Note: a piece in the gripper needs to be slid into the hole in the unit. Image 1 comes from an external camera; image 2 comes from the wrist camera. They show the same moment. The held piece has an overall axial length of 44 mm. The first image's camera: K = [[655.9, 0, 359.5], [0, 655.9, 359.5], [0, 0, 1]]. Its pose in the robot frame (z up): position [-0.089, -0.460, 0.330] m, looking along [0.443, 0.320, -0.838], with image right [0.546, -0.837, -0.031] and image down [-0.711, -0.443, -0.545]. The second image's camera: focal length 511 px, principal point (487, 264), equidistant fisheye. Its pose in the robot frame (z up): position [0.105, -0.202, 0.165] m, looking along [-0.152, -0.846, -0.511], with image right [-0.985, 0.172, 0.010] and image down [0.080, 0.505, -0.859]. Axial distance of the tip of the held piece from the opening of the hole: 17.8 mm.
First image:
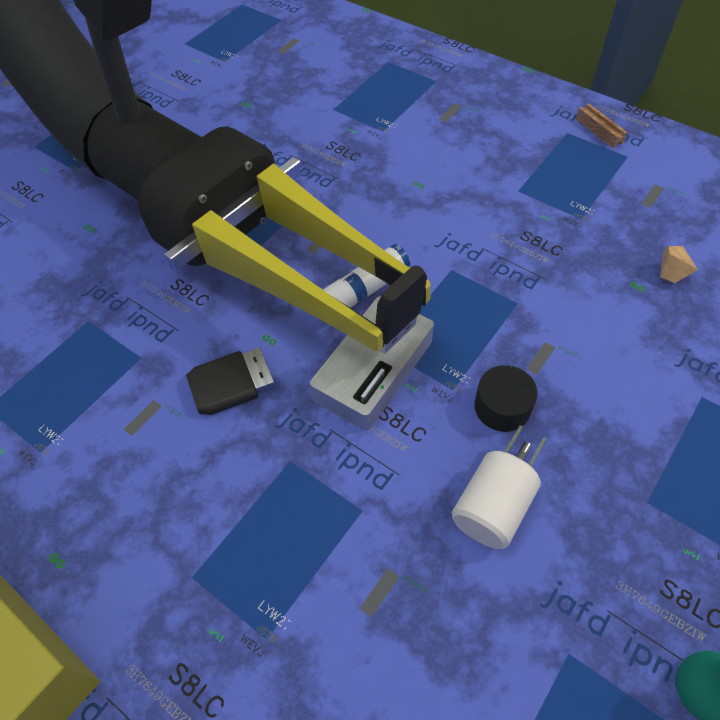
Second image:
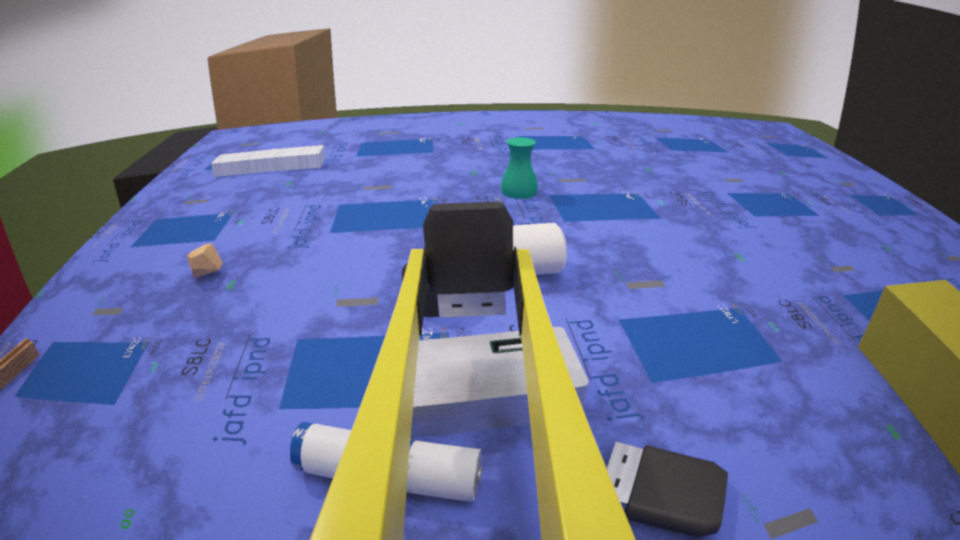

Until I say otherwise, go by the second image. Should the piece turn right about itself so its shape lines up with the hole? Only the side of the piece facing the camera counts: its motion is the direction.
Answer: yes
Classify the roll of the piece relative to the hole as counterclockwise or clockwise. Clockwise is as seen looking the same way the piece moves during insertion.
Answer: clockwise
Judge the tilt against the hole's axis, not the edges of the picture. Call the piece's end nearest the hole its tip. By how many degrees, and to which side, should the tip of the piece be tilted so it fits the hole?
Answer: 2° to the left
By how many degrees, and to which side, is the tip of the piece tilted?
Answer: 2° to the right
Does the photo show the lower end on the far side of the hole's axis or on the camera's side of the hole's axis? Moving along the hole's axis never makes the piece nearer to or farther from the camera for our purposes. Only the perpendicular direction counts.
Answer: camera's side
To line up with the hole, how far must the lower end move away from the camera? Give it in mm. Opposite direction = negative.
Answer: 3.2
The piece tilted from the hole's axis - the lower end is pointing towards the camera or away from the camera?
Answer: towards
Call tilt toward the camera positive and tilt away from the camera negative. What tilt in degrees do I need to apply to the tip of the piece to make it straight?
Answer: -3°
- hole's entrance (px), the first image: (372, 382)
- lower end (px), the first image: (395, 336)
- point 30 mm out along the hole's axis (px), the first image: (371, 350)
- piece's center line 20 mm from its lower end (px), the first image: (399, 313)
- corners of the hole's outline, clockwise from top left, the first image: (380, 362), (390, 367), (364, 402), (354, 397)
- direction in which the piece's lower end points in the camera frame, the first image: [-0.04, 0.54, 0.84]
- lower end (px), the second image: (472, 312)
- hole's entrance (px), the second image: (523, 343)
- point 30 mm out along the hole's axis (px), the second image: (527, 282)
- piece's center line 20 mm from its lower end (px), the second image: (470, 266)
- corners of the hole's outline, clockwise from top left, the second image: (491, 342), (551, 335), (555, 345), (494, 352)
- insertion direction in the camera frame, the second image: [-0.01, 0.86, 0.51]
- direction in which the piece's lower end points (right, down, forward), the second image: [0.03, 0.89, 0.46]
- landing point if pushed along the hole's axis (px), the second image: (472, 347)
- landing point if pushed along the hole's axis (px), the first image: (395, 355)
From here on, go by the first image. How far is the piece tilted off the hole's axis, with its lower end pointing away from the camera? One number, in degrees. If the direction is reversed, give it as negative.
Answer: 0
